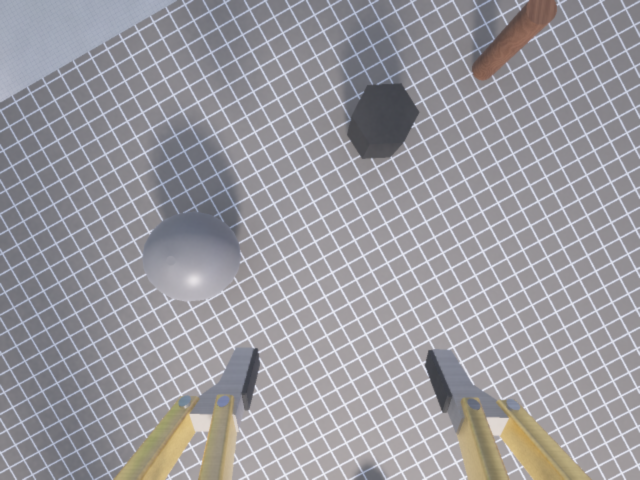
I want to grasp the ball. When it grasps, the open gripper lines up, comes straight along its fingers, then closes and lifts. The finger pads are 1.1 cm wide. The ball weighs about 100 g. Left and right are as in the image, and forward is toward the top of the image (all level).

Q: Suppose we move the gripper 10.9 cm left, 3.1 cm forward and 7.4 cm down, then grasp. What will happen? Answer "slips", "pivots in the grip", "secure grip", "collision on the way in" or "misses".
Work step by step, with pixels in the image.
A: Open fingertips: [137, 271] and [245, 272]
Their height above the table: 4.0 cm
Way in: clear.
The fingers overlap it by 2.4 cm from their tips.
Width at the pads: 6.3 cm
Once gripped, the pads press on it about 15° from head-on.
Weight: about 100 g
Center of mass: [194, 256]
The pads can hold that.
Answer: secure grip

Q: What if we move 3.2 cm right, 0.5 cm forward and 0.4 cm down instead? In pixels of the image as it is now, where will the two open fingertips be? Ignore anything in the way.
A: [324, 343] and [486, 344]

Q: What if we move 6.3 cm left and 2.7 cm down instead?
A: [163, 335] and [301, 336]

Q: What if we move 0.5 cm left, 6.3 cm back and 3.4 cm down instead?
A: [263, 433] and [396, 434]

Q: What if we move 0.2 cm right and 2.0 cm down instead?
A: [271, 340] and [417, 341]

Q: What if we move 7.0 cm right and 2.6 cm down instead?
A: [389, 337] and [531, 338]

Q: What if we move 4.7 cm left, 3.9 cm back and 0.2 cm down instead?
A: [167, 429] and [330, 431]

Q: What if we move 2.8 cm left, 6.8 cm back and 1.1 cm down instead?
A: [213, 470] and [365, 472]

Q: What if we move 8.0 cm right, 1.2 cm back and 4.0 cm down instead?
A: [399, 348] and [530, 349]
